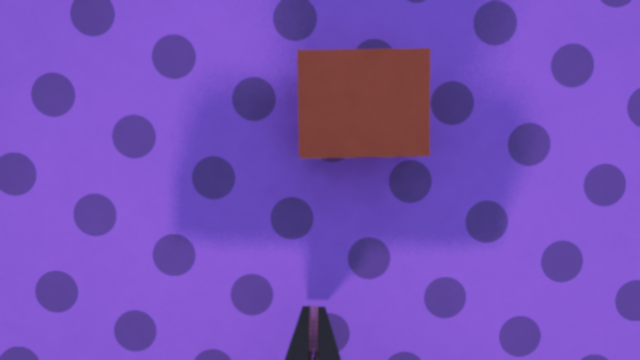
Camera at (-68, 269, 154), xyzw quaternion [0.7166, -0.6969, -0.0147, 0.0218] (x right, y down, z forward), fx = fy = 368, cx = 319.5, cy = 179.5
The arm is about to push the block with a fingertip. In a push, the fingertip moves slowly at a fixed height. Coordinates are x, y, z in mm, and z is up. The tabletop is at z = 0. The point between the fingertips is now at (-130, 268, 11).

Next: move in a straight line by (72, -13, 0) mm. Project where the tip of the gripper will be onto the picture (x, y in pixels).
(352, 137)

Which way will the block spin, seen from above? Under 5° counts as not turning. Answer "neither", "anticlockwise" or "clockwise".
neither
